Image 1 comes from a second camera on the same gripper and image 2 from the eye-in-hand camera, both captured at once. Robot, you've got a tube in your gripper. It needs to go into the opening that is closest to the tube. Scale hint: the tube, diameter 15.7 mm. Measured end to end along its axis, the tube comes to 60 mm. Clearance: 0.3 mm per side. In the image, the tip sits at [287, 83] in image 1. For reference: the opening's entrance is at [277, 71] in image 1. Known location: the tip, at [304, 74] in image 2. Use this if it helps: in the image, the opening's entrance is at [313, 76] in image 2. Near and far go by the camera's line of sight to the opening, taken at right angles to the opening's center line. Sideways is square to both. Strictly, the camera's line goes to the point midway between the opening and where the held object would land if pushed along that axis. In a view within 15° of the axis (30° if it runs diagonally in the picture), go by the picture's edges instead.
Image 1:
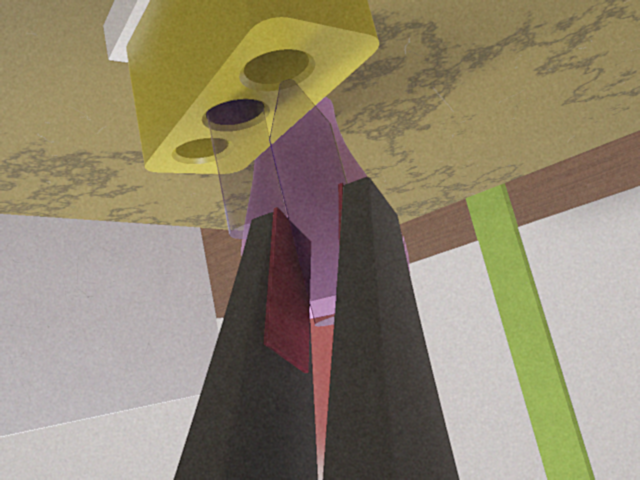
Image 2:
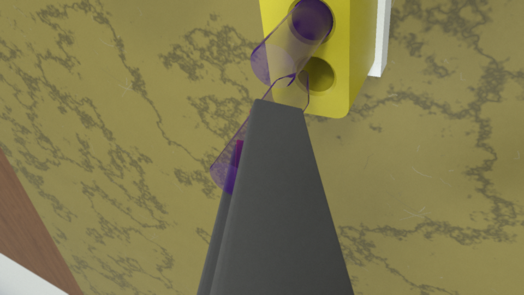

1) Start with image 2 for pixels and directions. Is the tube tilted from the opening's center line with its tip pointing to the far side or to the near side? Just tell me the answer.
near side
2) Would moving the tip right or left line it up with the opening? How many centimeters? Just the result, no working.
0.37 cm right
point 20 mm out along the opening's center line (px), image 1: [294, 146]
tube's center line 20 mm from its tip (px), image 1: [306, 155]
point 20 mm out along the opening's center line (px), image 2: [294, 104]
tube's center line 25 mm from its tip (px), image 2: [278, 112]
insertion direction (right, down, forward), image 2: [0.44, -0.63, 0.64]
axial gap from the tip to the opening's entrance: 0.20 cm
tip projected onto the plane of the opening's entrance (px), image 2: [305, 71]
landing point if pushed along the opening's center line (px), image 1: [285, 76]
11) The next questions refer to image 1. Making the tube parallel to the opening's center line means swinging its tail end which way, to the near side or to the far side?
far side
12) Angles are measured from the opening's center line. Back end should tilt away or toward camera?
away
